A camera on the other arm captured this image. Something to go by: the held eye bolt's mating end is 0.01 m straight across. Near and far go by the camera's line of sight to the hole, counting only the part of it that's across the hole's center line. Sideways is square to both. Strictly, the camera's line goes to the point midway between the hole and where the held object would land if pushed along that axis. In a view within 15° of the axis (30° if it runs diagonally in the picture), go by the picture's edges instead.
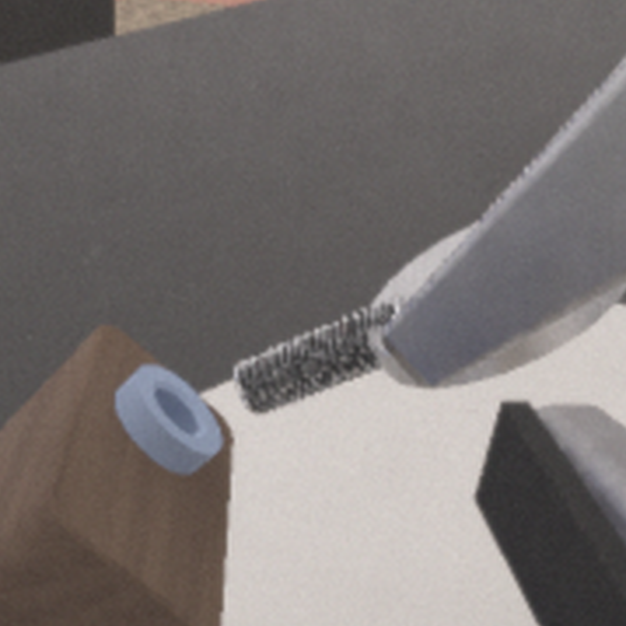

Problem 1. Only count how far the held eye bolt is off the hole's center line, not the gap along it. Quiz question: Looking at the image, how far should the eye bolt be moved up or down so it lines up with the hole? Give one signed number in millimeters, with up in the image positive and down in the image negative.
+5.3 mm
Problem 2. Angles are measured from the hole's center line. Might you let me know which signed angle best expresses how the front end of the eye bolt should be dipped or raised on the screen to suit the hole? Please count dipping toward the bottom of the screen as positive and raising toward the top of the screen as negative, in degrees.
+19°
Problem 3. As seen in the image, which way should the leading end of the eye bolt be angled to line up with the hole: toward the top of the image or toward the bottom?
bottom
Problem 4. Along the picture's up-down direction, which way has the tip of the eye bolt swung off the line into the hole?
Upward
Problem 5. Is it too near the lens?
Yes
